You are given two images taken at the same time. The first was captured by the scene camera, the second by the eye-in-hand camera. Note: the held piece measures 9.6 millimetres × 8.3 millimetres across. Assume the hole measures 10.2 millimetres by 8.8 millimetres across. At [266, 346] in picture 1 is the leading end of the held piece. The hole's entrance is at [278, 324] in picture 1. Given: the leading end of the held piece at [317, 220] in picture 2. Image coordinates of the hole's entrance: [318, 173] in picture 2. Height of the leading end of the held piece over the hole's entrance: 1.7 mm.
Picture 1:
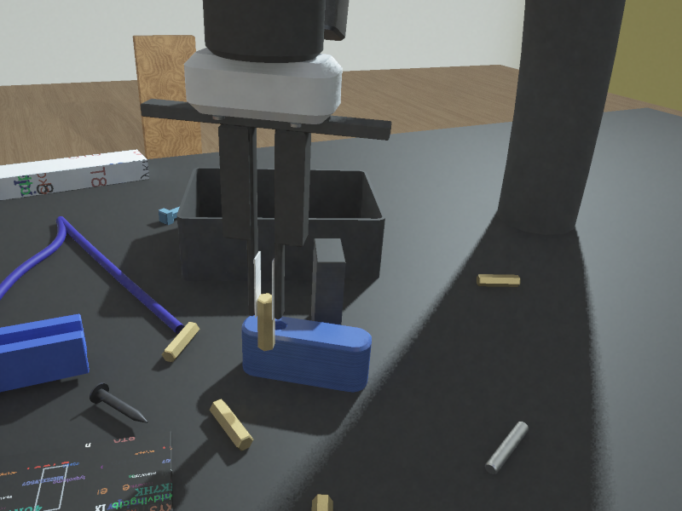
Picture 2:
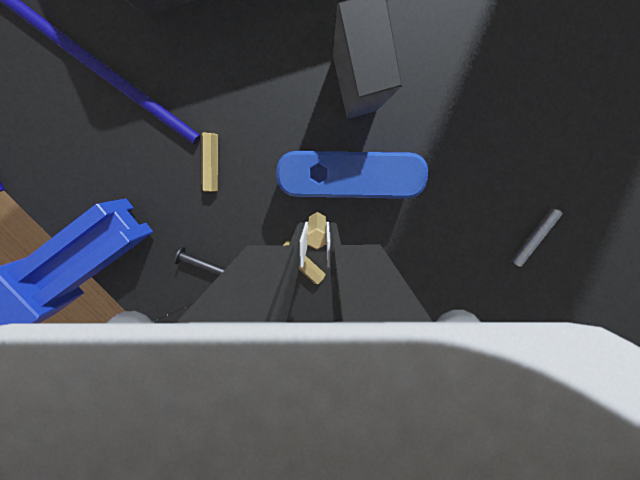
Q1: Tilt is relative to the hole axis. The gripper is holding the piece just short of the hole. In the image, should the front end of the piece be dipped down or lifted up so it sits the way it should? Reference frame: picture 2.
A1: down
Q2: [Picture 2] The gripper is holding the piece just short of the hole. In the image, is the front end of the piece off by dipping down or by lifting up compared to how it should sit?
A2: up
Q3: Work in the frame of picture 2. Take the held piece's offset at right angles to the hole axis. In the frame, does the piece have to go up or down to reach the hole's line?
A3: It has to go up in the frame.
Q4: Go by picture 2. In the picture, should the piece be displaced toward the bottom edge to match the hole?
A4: No
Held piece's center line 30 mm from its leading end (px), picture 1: [266, 302]
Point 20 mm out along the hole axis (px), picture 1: [278, 296]
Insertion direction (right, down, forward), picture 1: [-0.05, 0.88, 0.46]
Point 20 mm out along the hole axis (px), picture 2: [318, 175]
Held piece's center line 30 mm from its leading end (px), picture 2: [316, 237]
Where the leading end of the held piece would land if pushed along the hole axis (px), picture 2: [317, 220]
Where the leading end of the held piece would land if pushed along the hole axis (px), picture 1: [266, 348]
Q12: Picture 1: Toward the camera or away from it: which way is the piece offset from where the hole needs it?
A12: Toward
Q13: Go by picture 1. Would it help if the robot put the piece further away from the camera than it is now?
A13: Yes
